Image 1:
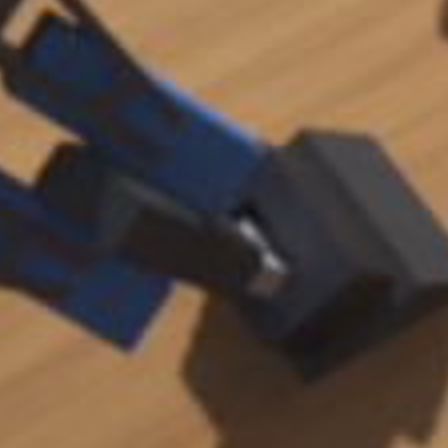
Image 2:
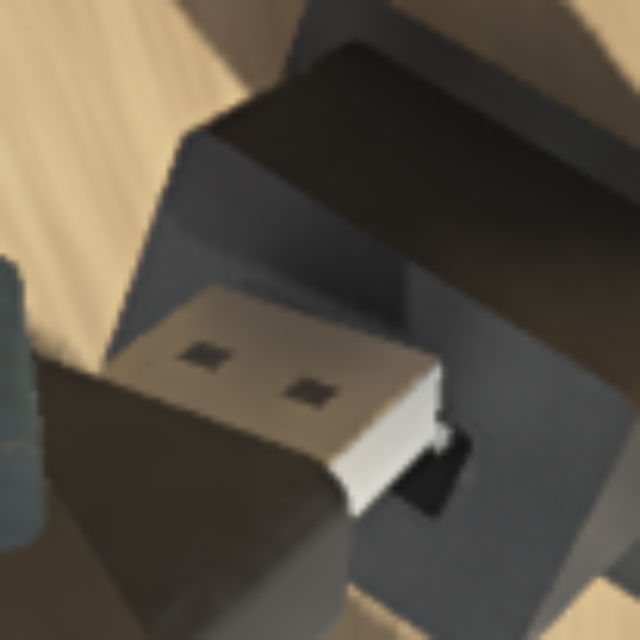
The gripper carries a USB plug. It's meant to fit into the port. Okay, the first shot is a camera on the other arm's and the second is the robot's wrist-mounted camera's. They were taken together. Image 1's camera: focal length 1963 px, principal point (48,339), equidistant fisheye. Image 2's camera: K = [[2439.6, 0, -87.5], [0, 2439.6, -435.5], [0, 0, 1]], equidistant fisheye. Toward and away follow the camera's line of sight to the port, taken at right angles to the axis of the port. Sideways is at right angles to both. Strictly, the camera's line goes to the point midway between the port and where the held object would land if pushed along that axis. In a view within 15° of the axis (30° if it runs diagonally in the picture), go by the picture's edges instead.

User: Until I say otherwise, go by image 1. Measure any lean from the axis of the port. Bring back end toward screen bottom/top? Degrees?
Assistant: Toward screen bottom, 4°
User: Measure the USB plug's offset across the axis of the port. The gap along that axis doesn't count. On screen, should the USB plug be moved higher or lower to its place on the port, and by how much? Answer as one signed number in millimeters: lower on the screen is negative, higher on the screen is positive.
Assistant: +3.0 mm
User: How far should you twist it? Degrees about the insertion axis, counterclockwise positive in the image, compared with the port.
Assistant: -16
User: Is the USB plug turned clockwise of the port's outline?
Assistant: No.
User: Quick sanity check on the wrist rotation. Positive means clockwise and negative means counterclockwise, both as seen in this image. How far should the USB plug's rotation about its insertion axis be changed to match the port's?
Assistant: 16°
